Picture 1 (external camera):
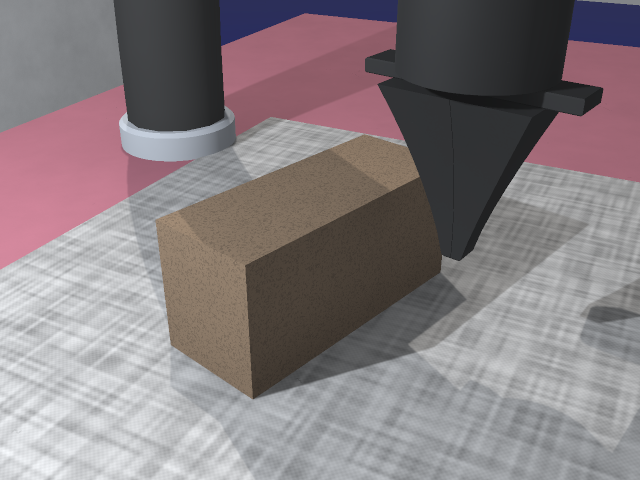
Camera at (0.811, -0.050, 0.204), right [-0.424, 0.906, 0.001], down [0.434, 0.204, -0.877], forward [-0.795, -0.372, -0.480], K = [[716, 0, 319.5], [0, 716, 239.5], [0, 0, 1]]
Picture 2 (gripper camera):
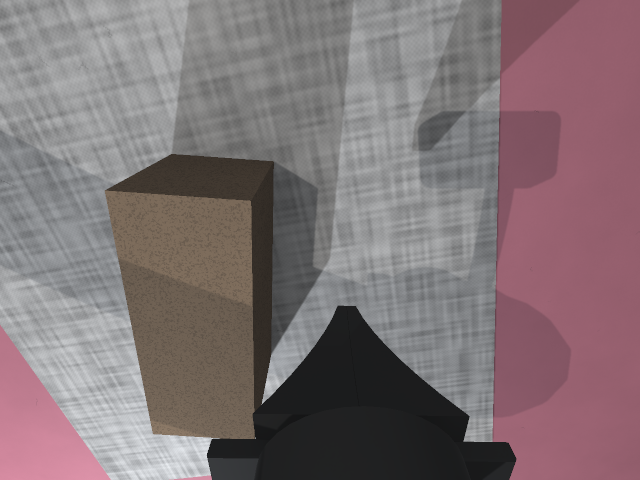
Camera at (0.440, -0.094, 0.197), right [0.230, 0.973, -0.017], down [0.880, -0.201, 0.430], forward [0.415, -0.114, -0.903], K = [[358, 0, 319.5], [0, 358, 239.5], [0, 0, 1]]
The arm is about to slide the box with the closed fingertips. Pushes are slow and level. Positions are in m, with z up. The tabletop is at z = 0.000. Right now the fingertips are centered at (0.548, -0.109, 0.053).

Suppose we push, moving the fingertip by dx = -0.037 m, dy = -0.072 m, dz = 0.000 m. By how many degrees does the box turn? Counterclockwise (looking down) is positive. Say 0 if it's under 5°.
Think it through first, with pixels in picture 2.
The push goes from (346, 314) to (180, 278).
In picture 2, it goes mostly left.
The center of mass is at (213, 297). Projected to the push's height, it's at (201, 321).
The push's line passes above the center of mass.
Pushing left, above the center of mass, turns it counterclockwise.
Answer: 30

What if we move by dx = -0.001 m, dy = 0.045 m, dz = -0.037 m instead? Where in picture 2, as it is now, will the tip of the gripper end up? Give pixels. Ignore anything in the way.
(420, 259)

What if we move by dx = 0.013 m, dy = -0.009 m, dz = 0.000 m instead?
(334, 337)

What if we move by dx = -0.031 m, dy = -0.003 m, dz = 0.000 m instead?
(326, 260)

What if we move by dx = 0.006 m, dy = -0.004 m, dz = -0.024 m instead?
(338, 297)

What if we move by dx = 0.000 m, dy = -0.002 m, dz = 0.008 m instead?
(343, 325)

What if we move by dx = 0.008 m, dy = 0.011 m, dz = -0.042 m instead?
(362, 279)
